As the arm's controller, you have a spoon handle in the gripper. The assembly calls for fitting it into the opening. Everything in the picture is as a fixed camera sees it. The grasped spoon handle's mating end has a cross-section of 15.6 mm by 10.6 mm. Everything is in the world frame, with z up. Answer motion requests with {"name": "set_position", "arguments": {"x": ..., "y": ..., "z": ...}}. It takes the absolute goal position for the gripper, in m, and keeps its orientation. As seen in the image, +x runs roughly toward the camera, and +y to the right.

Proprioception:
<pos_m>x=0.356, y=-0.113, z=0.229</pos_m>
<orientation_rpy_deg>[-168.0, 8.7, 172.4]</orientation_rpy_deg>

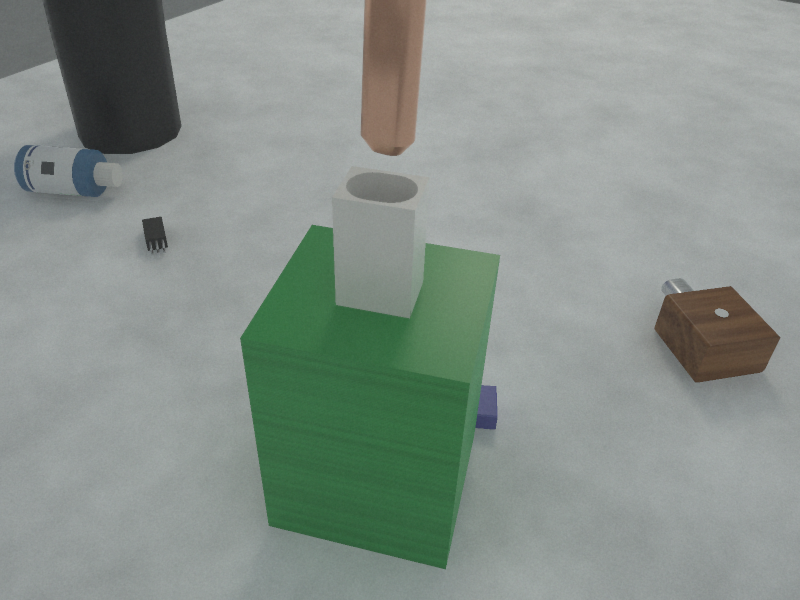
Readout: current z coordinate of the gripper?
0.229 m
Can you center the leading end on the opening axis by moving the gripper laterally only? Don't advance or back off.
{"name": "set_position", "arguments": {"x": 0.357, "y": -0.114, "z": 0.229}}
